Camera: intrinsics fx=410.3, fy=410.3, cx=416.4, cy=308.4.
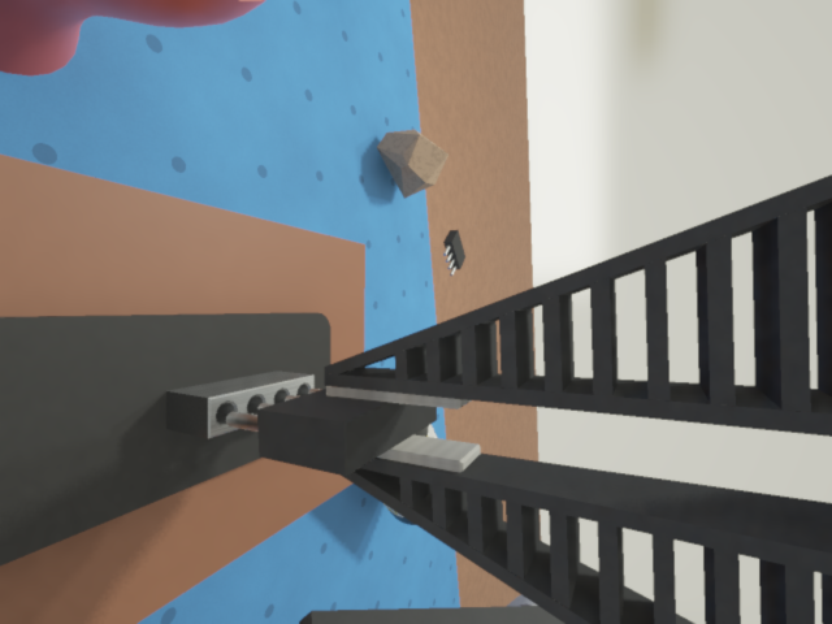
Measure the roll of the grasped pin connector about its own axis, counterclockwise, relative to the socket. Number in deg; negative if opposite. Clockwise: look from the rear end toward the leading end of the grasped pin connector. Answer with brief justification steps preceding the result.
Across its leading end, its midline runs from (276, 398) to (277, 412)
Matched to the socket, that would run from (276, 398) to (276, 412)
So it's rolled about 2° counterclockwise
So: +2
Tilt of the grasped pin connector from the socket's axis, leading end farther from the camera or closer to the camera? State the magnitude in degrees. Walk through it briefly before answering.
If it were straight, the grasped pin connector would be seen about 46° from end-on
It's seen about 43° from end-on
Its rear end leans 46 - 43 = 3° closer to the camera, so its leading end points farther from the camera
So: Farther, 3°
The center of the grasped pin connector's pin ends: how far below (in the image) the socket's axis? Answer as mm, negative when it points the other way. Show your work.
Leading end at (276, 405), socket at (269, 402)
Gap along the axis ≈ 2.3 mm
Pushed straight in, it lands at (269, 404)
Its miss has a component of 1.8 px down in the image
Scale that way ≈ 4.32 px/mm
Offset = 1.8 / 4.32 = 0.4 mm
So: +0.4
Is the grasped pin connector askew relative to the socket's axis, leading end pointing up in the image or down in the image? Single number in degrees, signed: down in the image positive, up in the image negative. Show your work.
Leading end at (276, 405)
30 mm back along its center line: (380, 418)
If it were straight, that would be at (384, 422)
The difference has a component of 3.3 px up in the image
At about 5.08 px/mm, that's 3.3 / 5.08 = 0.6 mm
Its rear end leans asin(0.6 / 30) = 1° that way, so its leading end points down in the image
So: +1
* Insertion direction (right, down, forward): [-0.89, -0.01, 0.45]
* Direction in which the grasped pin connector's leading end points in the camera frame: [-0.87, 0.02, 0.49]
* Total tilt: 4°
